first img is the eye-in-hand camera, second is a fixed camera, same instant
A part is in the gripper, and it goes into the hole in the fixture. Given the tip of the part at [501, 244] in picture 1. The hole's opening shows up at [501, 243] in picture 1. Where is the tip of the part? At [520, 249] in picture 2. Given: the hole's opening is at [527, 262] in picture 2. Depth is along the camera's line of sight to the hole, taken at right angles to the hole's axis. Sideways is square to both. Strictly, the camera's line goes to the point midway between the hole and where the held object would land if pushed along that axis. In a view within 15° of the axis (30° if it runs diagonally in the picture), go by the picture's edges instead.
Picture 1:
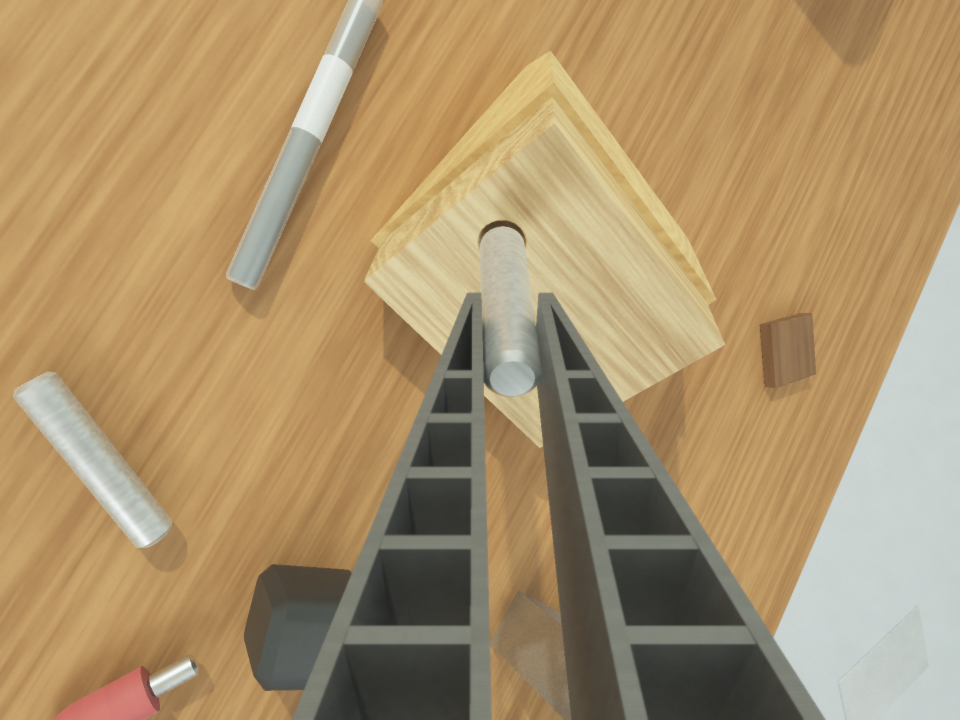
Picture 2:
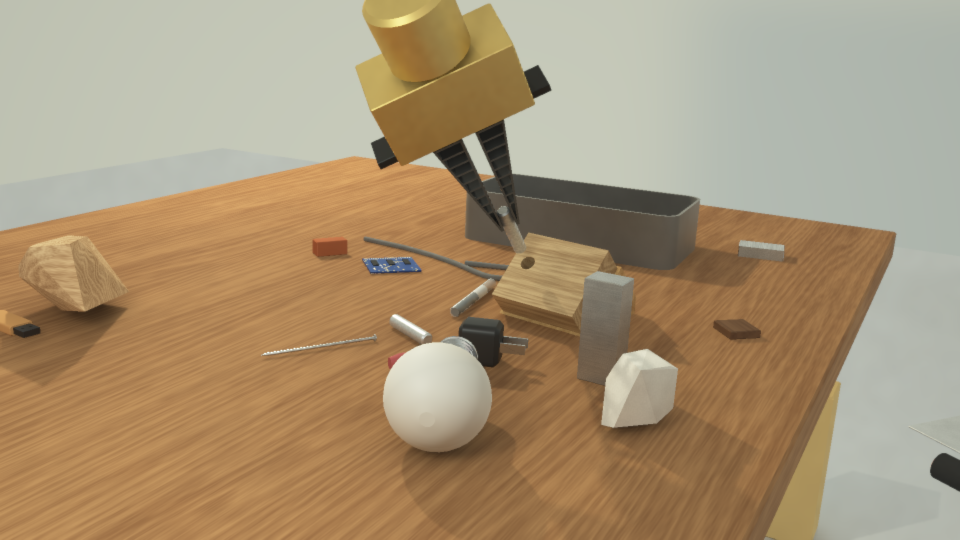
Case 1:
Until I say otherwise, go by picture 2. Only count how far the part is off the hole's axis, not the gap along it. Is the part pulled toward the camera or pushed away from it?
pushed

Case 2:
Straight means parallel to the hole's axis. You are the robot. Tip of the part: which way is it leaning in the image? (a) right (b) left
b

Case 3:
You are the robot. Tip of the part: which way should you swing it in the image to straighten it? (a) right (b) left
a

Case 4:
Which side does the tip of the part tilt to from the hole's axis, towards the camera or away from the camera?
Away
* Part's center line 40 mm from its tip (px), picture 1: [510, 357]
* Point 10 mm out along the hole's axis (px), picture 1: [500, 263]
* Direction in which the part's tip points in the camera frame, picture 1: [0.00, -0.60, 0.80]
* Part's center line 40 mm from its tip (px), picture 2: [504, 215]
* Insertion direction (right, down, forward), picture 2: [0.39, 0.57, 0.72]
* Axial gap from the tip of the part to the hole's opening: 11 mm
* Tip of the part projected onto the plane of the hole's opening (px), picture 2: [526, 258]
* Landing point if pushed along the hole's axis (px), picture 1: [504, 223]
